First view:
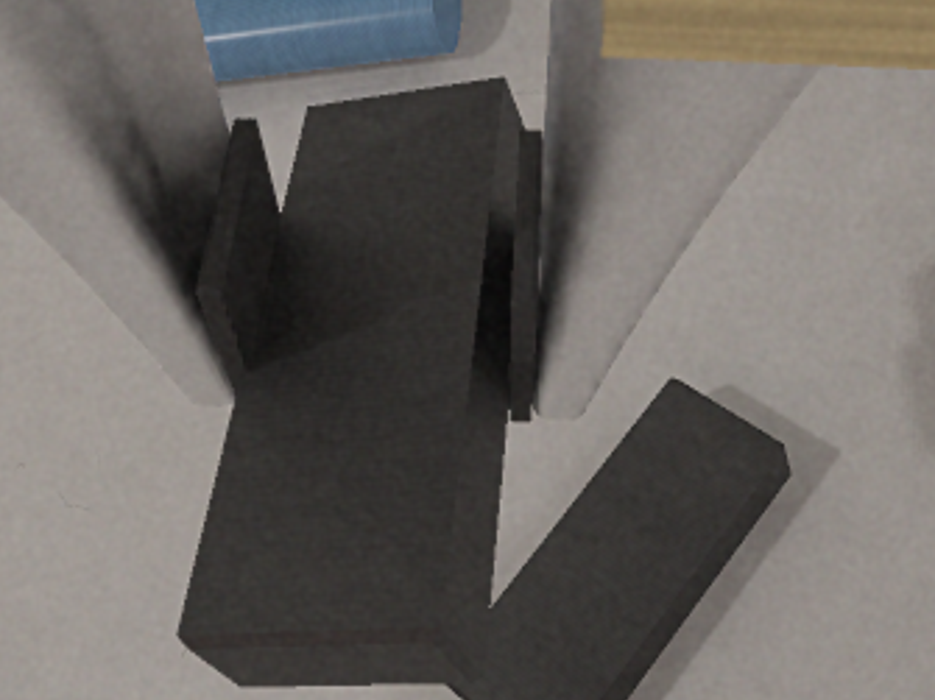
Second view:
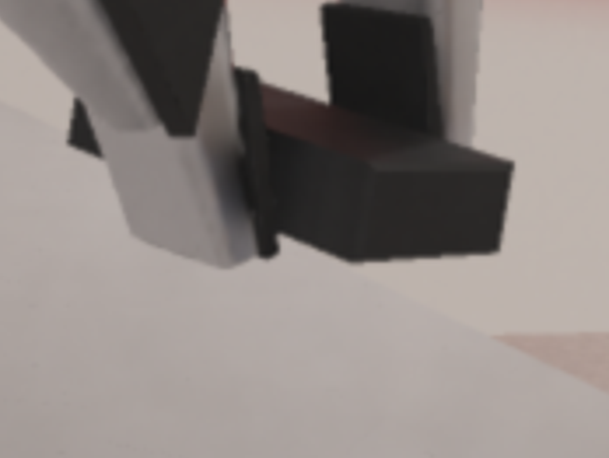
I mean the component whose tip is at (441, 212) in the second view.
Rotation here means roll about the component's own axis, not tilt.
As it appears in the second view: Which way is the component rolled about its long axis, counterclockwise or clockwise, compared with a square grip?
Clockwise
